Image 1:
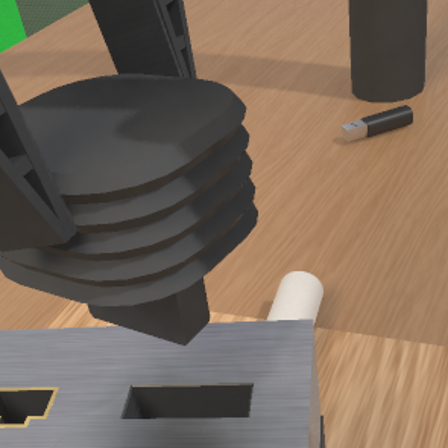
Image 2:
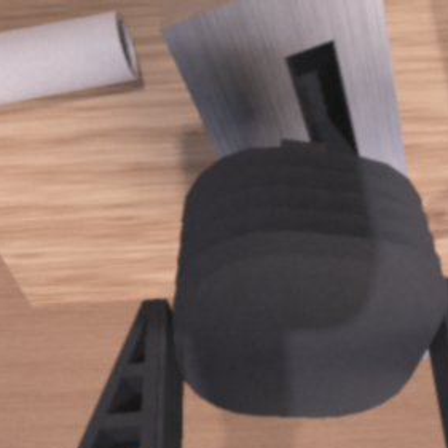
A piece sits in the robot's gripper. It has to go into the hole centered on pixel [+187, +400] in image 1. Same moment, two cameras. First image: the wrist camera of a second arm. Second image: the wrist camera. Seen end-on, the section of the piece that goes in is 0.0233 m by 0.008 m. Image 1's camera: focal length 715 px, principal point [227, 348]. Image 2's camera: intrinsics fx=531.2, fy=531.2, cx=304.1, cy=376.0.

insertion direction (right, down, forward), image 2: [-0.11, -0.81, 0.58]
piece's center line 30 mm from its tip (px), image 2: [303, 305]
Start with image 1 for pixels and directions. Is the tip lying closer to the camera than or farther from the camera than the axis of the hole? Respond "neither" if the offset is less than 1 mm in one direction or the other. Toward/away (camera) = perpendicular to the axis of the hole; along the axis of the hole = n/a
farther
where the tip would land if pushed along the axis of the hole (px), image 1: [162, 365]
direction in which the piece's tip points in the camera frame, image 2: [-0.07, -0.81, 0.58]
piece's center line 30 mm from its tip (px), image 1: [114, 175]
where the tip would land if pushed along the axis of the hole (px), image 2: [288, 159]
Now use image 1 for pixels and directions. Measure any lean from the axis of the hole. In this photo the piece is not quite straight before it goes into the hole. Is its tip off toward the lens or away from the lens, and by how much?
Toward the lens, 2°
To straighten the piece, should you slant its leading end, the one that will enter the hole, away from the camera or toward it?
away
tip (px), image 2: [293, 193]
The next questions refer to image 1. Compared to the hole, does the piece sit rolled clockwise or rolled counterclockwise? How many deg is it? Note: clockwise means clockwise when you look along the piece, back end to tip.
clockwise, 26 degrees
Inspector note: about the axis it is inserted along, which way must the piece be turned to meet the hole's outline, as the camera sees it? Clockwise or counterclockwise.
counterclockwise
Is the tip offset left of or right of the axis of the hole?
left
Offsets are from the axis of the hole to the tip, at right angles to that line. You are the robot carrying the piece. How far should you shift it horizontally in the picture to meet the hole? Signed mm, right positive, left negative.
+3 mm
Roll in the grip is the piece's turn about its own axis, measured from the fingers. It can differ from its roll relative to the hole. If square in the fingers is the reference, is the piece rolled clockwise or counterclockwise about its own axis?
clockwise
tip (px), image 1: [149, 320]
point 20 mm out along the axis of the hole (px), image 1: [167, 318]
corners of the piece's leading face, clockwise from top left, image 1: [94, 318], [118, 297], [208, 322], [185, 346]
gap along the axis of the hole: 12 mm
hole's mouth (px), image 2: [325, 112]
